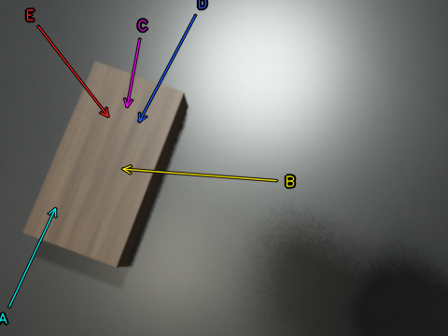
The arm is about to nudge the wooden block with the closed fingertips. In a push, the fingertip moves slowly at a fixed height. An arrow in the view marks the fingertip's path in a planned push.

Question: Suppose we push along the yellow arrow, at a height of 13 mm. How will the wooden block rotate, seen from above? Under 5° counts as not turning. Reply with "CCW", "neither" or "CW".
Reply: neither
